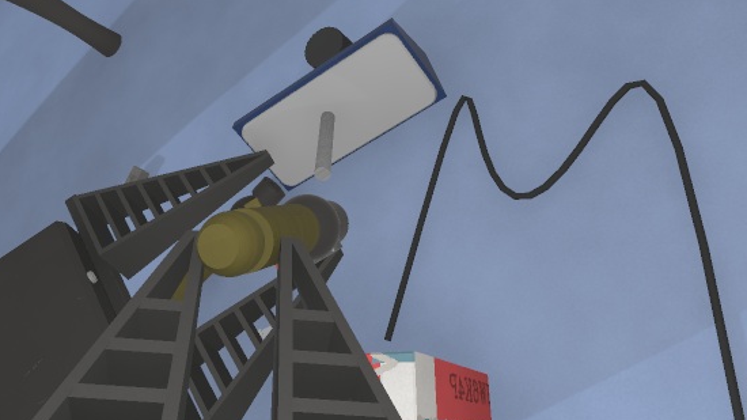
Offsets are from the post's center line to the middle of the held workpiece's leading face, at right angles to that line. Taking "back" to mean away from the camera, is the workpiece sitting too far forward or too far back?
too far forward
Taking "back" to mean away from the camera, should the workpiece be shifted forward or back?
back
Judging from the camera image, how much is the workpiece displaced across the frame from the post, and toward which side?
3 mm toward the right
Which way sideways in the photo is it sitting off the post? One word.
right
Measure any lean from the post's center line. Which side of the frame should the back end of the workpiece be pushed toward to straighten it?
Right
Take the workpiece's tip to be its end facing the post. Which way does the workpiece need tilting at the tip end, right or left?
Left
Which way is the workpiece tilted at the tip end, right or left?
Right
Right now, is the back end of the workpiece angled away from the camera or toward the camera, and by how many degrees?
Toward the camera, 32 degrees
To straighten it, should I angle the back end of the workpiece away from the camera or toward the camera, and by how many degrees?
Away from the camera, 32 degrees
